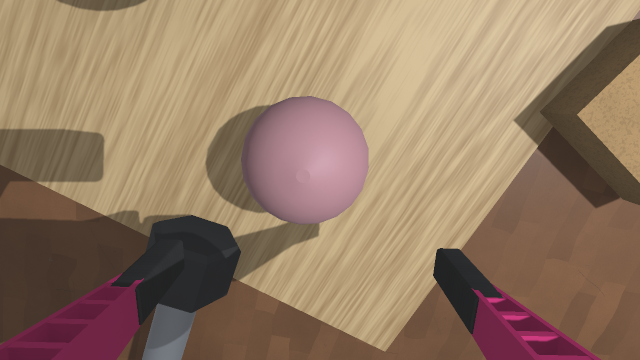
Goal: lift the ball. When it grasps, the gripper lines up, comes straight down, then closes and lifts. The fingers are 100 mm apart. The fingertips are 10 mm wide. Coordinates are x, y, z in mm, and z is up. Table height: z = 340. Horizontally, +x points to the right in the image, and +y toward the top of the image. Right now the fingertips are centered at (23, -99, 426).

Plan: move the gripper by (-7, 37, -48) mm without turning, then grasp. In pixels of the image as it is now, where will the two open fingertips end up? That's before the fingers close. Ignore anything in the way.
(200, 144) and (395, 151)

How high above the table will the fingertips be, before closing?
38 mm

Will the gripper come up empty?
No.

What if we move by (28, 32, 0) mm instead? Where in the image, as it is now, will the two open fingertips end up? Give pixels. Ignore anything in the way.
(250, 177) and (514, 186)

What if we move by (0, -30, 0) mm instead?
(191, 320) and (428, 326)
